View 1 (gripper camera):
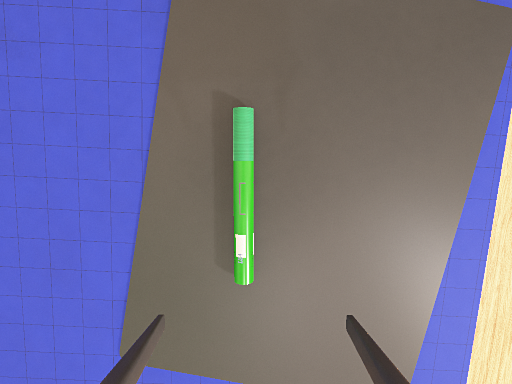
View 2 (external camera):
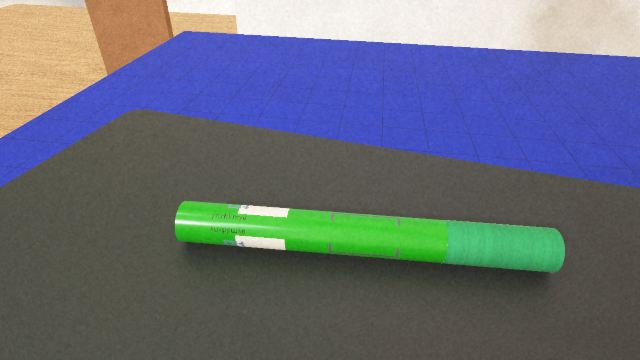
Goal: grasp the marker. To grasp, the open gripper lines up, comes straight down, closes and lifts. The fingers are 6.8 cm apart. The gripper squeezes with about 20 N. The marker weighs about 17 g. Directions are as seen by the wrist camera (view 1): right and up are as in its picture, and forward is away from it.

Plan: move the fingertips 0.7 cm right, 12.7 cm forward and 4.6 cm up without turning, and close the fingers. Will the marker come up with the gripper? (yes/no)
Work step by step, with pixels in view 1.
Open fingertips: [222, 195] and [305, 195]
Their height above the table: 0.5 cm
Way in: clear.
The fingers overlap it by 1.1 cm from their tips.
Width at the pads: 1.5 cm
Once gripped, the pads press on it head-on.
Weight: about 17 g
Center of mass: [243, 197], 0.1 cm horizontally from the middle of where it's gripped
The pads can hold that.
Answer: yes

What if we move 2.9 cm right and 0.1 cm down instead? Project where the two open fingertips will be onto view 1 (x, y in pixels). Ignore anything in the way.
[242, 325] and [423, 325]

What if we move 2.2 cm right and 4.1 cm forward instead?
[232, 285] and [364, 286]
